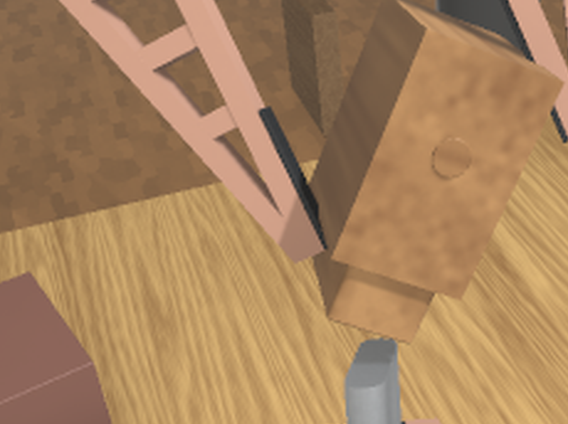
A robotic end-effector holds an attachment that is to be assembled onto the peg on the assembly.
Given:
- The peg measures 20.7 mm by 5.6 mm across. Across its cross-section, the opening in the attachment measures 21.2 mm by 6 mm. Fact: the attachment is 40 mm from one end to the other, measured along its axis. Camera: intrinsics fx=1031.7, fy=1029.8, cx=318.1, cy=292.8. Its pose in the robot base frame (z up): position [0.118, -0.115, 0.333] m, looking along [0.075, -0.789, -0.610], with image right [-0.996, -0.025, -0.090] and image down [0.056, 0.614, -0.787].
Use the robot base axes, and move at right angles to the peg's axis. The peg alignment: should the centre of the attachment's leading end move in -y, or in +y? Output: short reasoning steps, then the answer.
Move right ≈ 1.6 mm, along [-1.00, -0.03, -0.01]
Move away from the camera ≈ -8.8 mm, along [0.03, -0.93, -0.37]
y: 1.6 × -0.03 + -8.8 × -0.93 = 8.1 mm
Answer: +y
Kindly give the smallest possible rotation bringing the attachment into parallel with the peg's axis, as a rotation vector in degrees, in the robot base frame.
[5, 24, 10]
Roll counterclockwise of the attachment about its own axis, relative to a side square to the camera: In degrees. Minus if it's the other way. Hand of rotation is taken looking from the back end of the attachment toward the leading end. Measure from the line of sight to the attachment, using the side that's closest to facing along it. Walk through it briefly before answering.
Across its leading end, its midline runs from [315, 278] to [395, 303]
Square to the camera, that would run from [316, 273] to [395, 307]
So it's rolled about 17° counterclockwise
Answer: 17
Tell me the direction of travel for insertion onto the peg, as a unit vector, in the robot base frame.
[0.00, 0.37, -0.93]
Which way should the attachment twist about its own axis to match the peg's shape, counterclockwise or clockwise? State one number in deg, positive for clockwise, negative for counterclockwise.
18
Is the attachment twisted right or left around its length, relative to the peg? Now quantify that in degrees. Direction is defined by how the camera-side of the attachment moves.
Right, 18°
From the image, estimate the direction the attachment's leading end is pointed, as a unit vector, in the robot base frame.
[0.43, 0.26, -0.86]
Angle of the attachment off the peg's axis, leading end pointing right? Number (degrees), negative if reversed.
-25
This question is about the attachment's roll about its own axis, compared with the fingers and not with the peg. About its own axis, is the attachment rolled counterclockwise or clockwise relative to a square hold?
Counterclockwise
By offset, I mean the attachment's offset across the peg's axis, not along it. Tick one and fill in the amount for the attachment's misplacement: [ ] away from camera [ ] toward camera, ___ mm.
Away from camera, 8.8 mm
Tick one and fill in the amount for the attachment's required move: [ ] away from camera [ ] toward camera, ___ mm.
Toward camera, 8.8 mm
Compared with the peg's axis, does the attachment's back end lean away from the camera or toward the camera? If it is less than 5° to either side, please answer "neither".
Toward
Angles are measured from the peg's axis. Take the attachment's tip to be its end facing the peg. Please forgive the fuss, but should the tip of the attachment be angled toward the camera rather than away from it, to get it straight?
Yes
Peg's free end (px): [371, 361]
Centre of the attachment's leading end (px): [356, 290]
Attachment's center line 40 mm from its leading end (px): [466, 34]
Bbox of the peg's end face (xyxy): [344, 338, 396, 387]
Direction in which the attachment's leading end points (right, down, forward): [-0.36, 0.86, 0.36]
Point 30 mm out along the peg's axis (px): [358, 151]
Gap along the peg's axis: 8.1 mm
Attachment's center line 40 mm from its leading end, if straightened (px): [337, 12]
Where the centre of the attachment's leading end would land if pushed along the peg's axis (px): [359, 342]
